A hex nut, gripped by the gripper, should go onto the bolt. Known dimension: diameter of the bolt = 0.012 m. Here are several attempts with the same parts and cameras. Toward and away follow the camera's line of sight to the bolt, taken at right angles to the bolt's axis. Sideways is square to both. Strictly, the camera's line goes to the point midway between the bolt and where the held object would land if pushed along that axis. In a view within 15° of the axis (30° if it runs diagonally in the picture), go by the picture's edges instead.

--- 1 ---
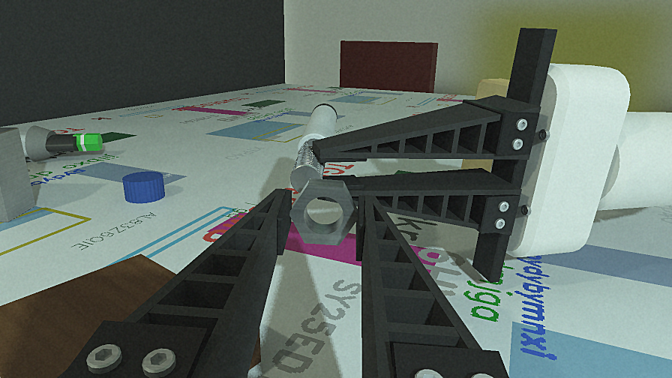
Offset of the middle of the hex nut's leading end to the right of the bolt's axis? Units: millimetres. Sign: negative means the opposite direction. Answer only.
8.6

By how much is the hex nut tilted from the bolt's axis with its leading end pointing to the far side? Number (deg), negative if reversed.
7

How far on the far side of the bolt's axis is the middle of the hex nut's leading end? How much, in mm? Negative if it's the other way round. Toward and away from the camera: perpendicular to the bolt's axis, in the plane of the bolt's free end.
2.8

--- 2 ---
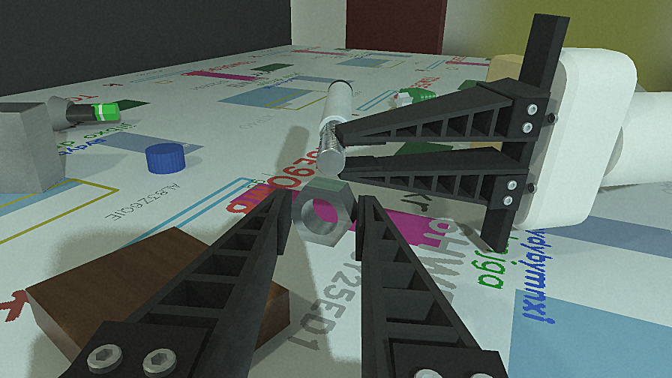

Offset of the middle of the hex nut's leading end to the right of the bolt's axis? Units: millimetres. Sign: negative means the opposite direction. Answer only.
1.8

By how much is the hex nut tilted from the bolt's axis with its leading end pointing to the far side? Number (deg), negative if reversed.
4

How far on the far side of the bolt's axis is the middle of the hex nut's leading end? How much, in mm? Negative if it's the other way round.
2.7

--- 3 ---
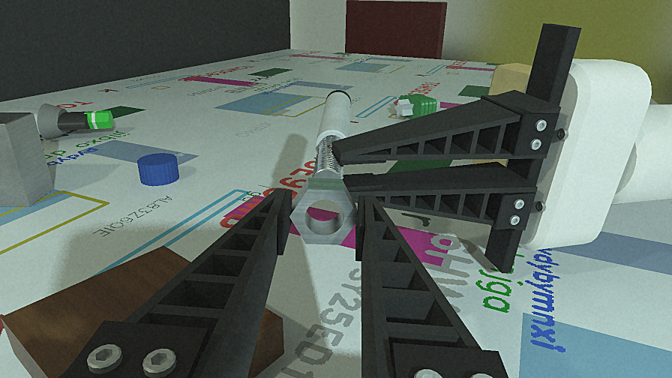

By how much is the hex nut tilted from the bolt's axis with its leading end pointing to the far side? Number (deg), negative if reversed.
4

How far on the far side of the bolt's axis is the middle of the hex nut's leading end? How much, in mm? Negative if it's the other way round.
0.1

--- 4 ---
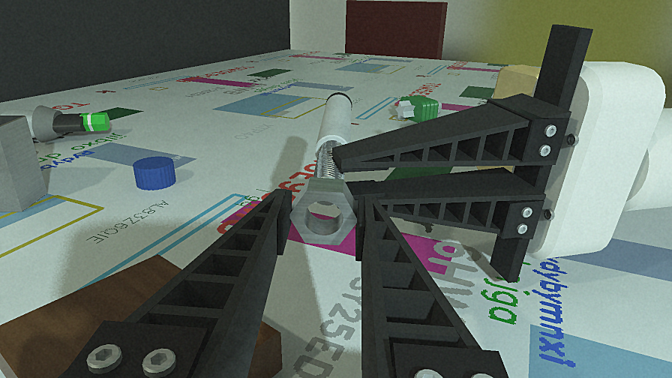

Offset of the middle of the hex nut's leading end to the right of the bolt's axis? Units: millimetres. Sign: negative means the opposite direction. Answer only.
0.1

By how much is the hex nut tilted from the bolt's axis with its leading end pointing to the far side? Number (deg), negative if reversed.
0

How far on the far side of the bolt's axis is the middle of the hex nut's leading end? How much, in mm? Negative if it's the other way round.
0.1

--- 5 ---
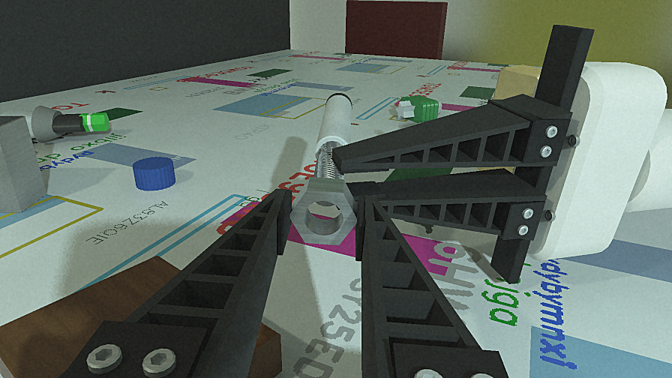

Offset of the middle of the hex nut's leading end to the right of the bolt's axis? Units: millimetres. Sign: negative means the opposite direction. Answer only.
0.0

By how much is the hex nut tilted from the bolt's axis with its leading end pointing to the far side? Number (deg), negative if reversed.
0

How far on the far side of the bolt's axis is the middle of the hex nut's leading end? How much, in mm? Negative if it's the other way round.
0.0

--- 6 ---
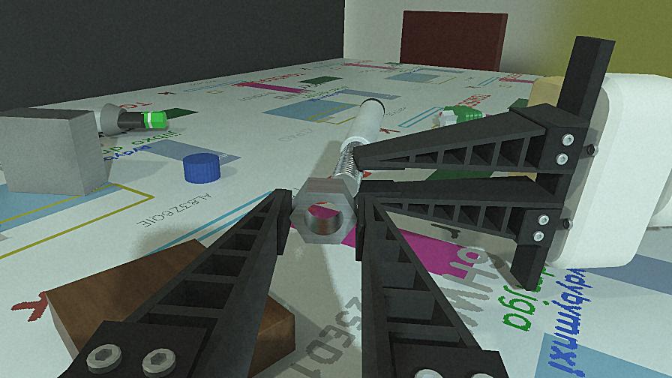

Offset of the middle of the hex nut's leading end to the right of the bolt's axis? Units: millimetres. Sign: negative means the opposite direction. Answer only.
-4.3

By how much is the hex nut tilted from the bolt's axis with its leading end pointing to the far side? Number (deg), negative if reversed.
0

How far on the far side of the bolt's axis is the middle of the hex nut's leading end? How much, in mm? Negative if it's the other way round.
-2.0
